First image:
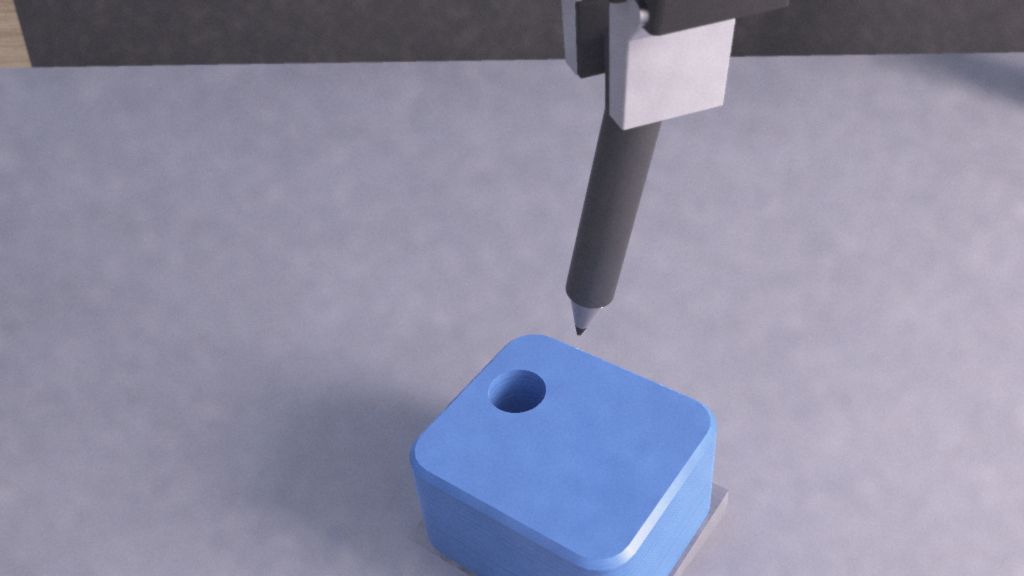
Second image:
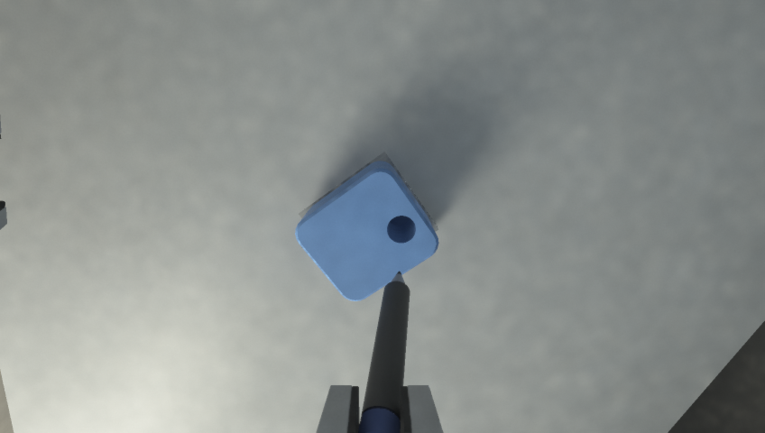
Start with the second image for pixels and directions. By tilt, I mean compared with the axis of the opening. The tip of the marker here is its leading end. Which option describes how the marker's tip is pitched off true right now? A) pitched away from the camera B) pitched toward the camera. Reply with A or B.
B
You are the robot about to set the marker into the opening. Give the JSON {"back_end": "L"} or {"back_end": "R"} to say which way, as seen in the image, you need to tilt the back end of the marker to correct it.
{"back_end": "R"}
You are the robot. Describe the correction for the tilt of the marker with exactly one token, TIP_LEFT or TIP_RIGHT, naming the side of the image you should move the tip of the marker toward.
TIP_LEFT
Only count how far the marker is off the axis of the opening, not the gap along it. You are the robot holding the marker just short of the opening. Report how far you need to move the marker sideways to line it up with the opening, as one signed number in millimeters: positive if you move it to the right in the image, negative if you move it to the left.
+4.9 mm
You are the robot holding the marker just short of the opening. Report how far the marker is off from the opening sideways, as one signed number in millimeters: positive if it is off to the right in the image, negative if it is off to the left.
-4.9 mm
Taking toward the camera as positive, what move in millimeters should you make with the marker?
18.8 mm
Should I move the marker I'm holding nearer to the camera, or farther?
I should move it nearer.
